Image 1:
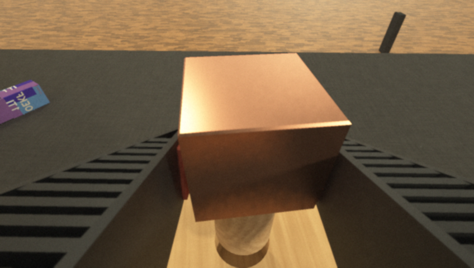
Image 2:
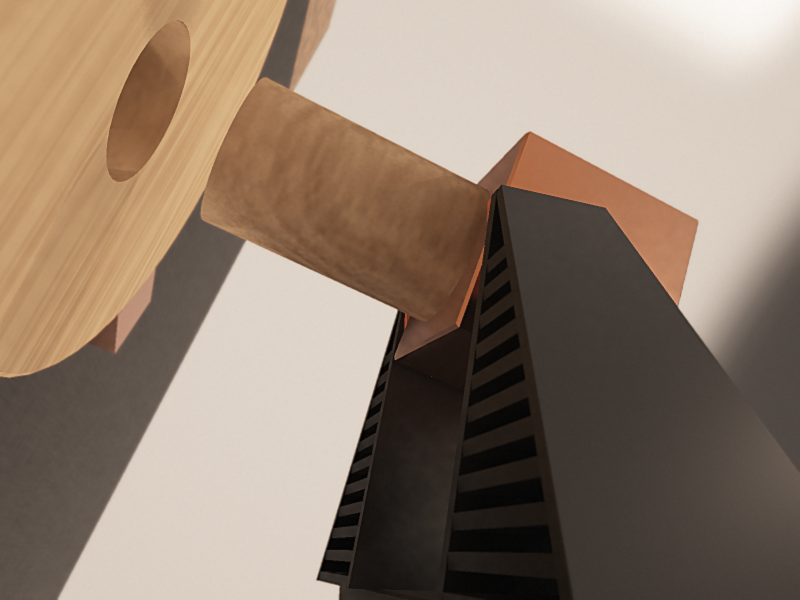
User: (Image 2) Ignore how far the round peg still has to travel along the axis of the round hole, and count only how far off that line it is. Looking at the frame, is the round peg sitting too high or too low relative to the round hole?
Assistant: Too low

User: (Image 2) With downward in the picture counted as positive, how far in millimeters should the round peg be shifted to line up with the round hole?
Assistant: -1 mm
